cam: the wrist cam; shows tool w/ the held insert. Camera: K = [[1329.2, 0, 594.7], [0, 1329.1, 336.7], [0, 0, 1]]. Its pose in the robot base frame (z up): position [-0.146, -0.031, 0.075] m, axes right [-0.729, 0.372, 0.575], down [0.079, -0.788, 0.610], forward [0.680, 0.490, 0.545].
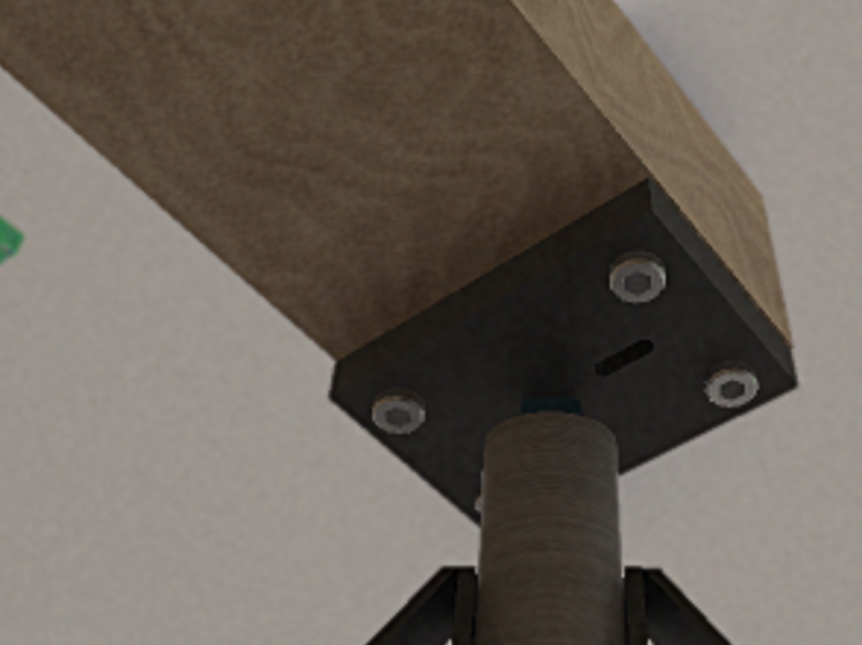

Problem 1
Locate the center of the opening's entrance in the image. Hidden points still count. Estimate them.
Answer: (623, 358)
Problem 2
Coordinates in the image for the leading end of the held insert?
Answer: (550, 401)
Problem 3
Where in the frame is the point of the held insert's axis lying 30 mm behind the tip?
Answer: (550, 625)
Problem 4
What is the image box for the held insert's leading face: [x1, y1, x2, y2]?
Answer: [520, 396, 580, 406]
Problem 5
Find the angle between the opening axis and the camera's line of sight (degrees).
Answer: 42°
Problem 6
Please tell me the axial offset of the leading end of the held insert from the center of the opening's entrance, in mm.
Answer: 0.1 mm
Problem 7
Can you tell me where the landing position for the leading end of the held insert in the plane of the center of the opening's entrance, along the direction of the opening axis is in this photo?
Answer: (550, 400)
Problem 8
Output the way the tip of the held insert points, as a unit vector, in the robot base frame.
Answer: [0.48, 0.88, 0.00]
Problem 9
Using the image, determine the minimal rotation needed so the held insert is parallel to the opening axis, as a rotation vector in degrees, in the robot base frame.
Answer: [0, 0, 0]
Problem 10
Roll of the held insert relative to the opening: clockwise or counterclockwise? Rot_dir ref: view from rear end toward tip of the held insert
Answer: Clockwise
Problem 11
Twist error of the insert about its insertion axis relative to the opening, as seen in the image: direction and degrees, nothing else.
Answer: clockwise 37°
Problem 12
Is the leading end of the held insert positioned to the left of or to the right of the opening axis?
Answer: Left
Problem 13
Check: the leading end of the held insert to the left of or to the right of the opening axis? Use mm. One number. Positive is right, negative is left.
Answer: -8.0
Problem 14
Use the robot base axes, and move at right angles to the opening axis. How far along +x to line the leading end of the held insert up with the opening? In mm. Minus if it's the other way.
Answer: -8.8
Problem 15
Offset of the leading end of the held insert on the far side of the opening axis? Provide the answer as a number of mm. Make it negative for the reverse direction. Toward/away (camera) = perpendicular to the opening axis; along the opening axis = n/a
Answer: +6.0
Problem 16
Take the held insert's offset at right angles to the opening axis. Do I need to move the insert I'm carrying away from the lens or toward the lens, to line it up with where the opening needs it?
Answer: I need to move it toward the lens.
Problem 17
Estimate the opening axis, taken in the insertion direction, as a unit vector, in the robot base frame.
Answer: [0.48, 0.88, 0.00]
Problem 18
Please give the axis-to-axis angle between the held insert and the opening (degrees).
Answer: 0°
